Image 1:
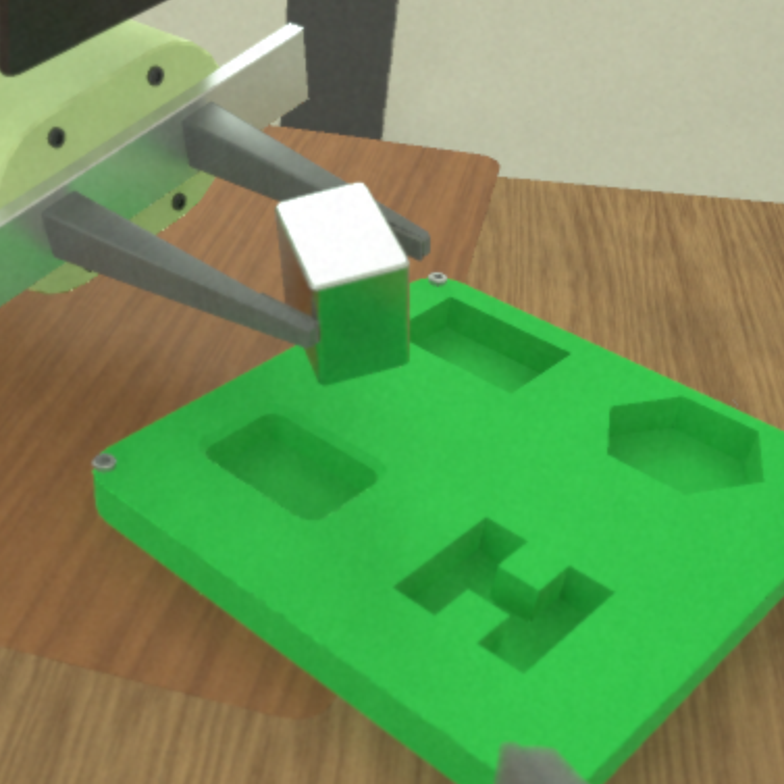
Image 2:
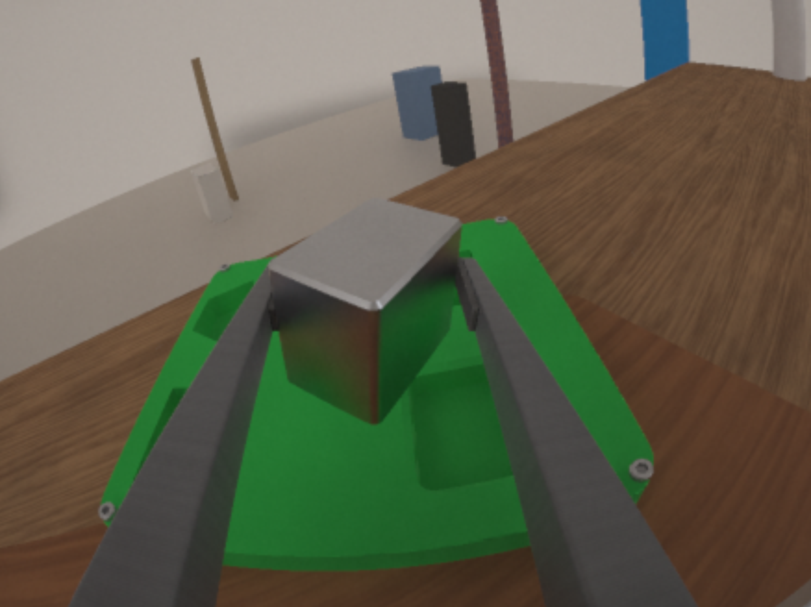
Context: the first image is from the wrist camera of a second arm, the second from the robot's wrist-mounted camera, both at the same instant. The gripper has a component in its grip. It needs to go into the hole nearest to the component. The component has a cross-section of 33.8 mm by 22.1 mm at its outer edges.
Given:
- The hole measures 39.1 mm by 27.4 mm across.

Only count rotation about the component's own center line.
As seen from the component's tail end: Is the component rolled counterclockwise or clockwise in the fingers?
clockwise

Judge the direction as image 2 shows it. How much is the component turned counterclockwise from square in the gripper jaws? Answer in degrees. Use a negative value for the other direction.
-32

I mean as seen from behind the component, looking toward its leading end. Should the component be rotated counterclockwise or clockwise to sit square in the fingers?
counterclockwise

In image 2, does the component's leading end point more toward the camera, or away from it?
away
